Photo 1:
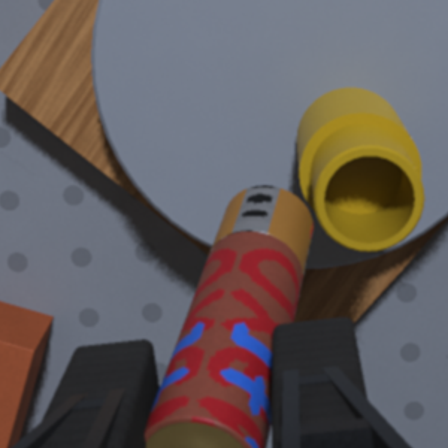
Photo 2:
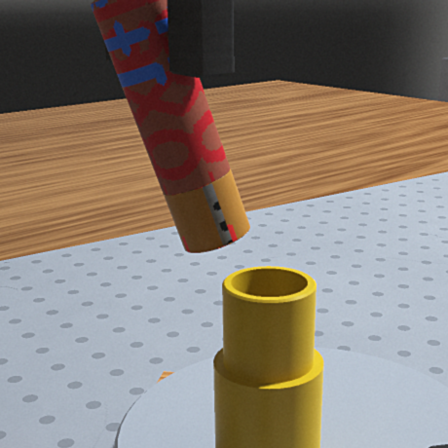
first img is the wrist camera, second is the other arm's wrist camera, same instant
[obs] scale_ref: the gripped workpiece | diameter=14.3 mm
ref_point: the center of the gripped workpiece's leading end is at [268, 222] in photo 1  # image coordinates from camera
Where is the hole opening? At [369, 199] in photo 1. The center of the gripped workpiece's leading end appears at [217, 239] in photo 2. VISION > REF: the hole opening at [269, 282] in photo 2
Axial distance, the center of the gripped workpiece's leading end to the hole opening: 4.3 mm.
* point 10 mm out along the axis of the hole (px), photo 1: [375, 218]
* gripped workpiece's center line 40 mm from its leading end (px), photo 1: [216, 403]
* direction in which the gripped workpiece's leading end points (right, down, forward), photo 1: [0.16, -0.44, 0.88]
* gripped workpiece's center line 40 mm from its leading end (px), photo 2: [147, 44]
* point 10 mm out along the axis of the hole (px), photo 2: [269, 232]
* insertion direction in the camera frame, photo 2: [0.00, 0.92, 0.39]
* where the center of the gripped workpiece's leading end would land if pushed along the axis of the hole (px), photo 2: [218, 258]
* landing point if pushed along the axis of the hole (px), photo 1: [269, 214]
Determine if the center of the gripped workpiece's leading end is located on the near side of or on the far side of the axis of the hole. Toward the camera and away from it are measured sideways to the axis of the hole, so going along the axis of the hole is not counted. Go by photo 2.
far side
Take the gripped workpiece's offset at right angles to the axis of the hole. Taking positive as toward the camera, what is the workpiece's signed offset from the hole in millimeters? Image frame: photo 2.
-13.1 mm
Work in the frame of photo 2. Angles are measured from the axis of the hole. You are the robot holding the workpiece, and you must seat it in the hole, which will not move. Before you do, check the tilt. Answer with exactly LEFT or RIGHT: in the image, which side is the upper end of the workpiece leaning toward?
LEFT
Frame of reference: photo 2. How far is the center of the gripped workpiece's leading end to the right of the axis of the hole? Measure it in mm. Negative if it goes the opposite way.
-10.1
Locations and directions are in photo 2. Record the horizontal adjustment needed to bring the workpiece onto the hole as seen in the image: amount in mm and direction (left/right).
10.1 mm right
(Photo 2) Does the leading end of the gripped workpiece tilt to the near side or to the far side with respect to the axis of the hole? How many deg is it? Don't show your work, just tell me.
near side, 0.1°
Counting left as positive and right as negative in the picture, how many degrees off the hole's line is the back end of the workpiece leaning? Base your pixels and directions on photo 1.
11.0°
